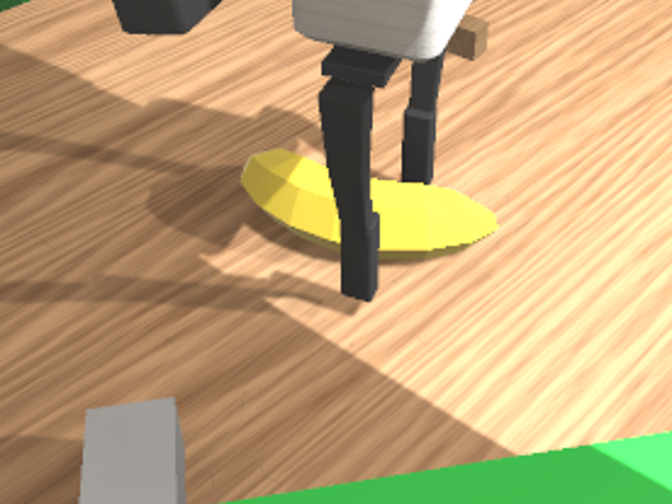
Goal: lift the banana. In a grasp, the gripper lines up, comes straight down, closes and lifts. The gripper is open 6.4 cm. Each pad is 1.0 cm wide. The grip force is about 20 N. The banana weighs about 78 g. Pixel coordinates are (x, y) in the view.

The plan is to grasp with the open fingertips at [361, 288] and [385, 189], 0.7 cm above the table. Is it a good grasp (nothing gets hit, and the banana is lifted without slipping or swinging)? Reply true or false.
true
